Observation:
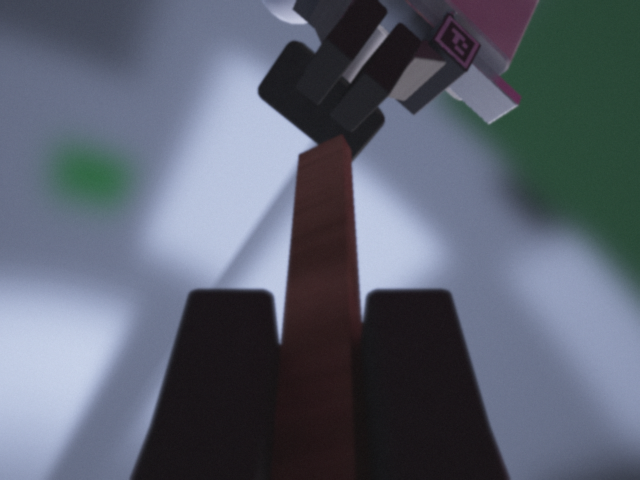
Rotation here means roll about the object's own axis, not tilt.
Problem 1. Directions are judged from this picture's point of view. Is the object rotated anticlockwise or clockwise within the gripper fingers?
anticlockwise
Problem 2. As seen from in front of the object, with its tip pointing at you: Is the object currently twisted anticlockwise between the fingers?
no
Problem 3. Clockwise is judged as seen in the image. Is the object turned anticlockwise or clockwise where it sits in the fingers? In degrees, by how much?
28° anticlockwise
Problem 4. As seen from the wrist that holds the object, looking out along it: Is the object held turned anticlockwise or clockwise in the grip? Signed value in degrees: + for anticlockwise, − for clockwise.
+28
